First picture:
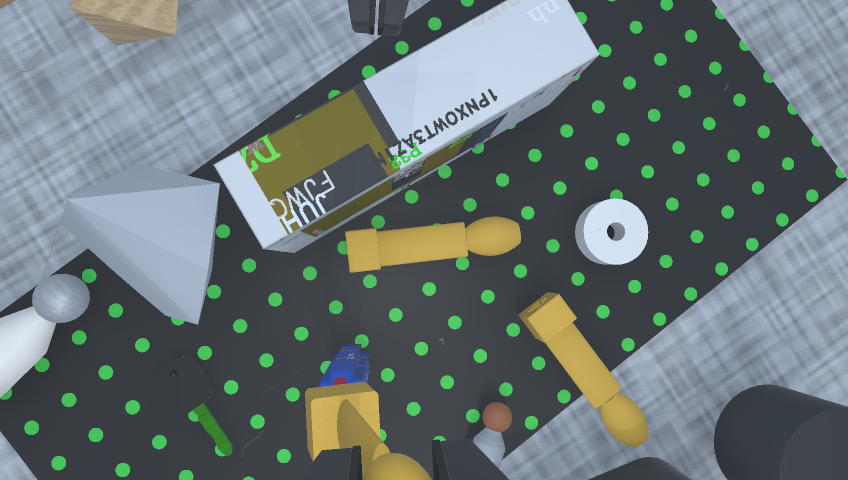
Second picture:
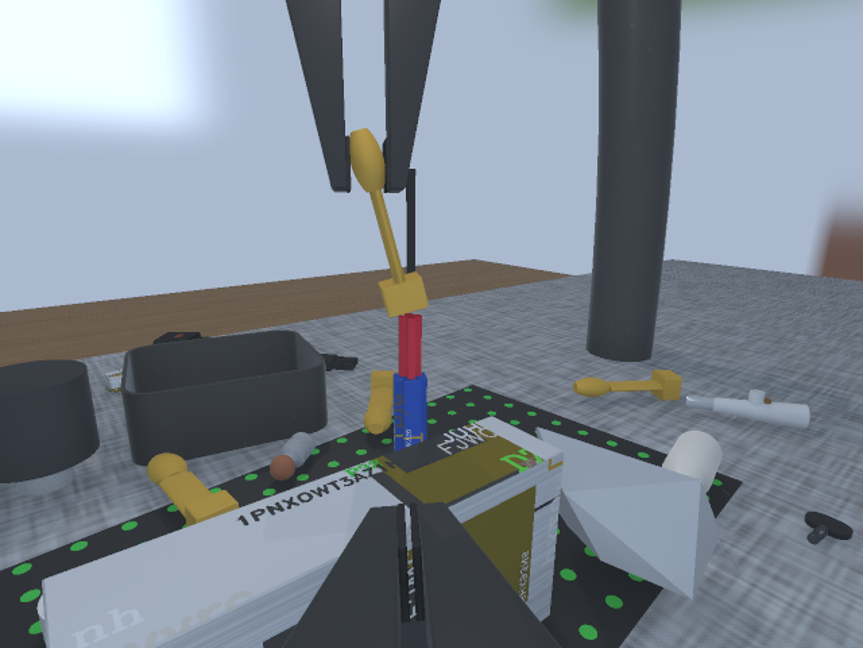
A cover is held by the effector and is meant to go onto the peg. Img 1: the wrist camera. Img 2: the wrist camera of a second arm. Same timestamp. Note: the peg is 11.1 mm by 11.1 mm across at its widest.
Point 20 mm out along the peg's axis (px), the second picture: [410, 275]
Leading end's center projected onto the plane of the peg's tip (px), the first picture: [339, 413]
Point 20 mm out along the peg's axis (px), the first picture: [327, 432]
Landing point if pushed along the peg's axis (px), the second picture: [406, 315]
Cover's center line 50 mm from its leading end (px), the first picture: [375, 471]
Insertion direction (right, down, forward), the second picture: [-0.01, 0.97, 0.26]

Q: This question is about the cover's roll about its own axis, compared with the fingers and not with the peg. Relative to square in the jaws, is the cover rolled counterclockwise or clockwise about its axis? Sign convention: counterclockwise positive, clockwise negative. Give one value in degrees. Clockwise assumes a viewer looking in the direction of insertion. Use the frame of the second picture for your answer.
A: 0
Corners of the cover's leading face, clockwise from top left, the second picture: [385, 309], [422, 298], [429, 306], [389, 318]

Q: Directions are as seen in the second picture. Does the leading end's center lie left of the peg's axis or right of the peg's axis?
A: Left
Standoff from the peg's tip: 4 mm
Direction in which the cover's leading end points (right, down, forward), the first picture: [-0.31, 0.03, 0.95]
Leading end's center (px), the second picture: [406, 308]
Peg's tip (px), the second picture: [410, 315]

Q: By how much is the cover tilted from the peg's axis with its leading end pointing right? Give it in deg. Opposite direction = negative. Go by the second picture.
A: 15

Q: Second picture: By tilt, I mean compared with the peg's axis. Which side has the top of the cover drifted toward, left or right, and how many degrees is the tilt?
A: Left, 15°

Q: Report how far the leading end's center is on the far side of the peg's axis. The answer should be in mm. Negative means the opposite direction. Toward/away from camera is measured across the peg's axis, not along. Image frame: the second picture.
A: 0
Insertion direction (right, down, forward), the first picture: [-0.06, 0.04, 1.00]
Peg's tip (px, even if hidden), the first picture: [334, 414]
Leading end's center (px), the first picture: [338, 416]

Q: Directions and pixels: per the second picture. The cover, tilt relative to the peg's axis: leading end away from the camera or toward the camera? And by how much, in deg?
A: Away, 1 degree
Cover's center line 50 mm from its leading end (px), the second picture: [379, 206]
